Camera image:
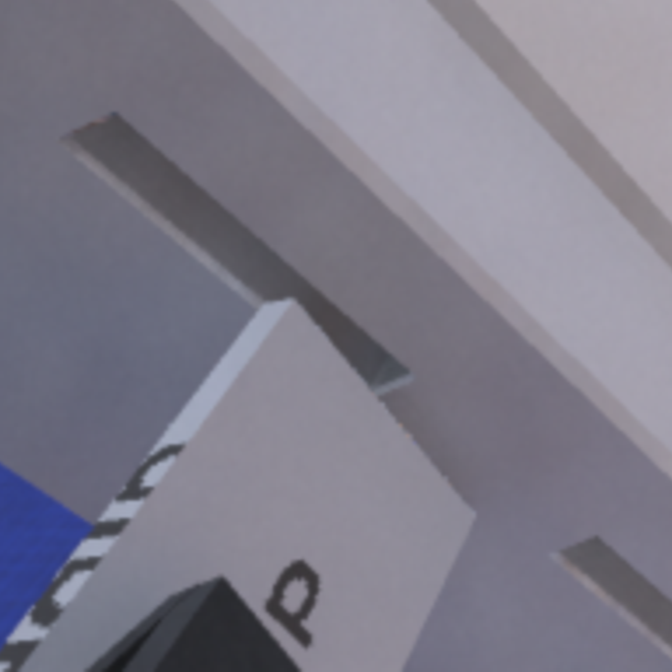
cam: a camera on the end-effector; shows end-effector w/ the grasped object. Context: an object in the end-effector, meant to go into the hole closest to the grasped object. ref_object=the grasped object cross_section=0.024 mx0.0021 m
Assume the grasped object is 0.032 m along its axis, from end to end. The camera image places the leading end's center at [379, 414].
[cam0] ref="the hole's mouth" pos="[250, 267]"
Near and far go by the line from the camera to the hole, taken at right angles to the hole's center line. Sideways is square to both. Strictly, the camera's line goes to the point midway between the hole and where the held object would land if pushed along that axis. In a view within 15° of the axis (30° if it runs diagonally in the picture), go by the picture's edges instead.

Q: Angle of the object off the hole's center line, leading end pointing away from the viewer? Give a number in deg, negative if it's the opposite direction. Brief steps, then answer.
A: If it were straight, the object would be seen about 55° from end-on
It's seen about 61° from end-on
Its tail end leans 61 - 55 = 6° away from the viewer, so its leading end points toward the viewer
=> -6
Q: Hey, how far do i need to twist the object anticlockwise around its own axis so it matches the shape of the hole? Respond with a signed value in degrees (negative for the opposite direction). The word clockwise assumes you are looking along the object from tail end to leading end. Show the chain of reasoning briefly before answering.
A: Across its leading end, its midline runs from [281, 298] to [464, 515]
Matched to the hole, that would run from [249, 306] to [493, 509]
So it's rolled about 12° clockwise
=> 12
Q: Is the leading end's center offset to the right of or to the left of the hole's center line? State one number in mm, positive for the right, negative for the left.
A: 11.5
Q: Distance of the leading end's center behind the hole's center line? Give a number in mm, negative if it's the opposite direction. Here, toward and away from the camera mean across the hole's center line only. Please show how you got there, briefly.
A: Leading end at [379, 414], hole at [250, 267]
Gap along the axis ≈ 0.6 mm
Pushed straight in, it lands at [383, 406]
Its miss has a component of 92.4 px away from the viewer
Scale that way ≈ 11.02 px/mm
Offset = 92.4 / 11.02 = 8.4 mm
=> 8.4
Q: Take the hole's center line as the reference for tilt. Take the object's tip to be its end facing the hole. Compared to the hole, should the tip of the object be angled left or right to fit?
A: Left.
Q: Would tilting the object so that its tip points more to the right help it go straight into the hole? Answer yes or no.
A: no
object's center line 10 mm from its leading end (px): [287, 568]
